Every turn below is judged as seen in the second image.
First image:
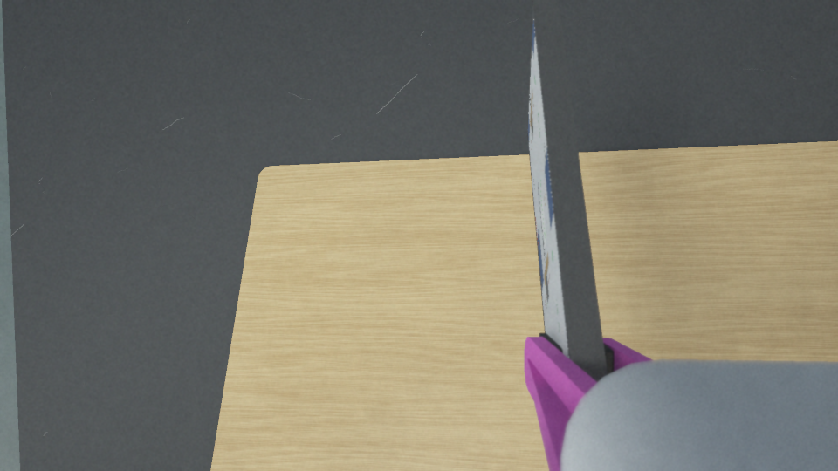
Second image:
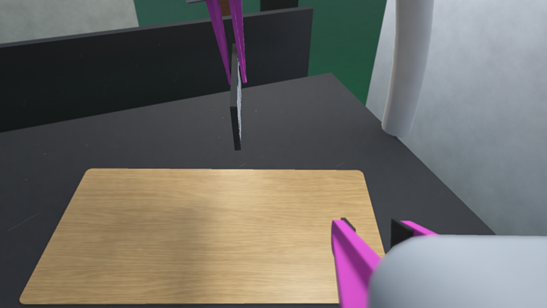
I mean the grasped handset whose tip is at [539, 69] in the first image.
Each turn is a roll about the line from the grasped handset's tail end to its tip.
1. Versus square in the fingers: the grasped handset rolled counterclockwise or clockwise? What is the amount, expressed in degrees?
7° clockwise

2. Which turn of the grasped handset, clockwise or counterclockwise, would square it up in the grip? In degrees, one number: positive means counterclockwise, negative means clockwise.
7

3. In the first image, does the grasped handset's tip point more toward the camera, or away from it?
away
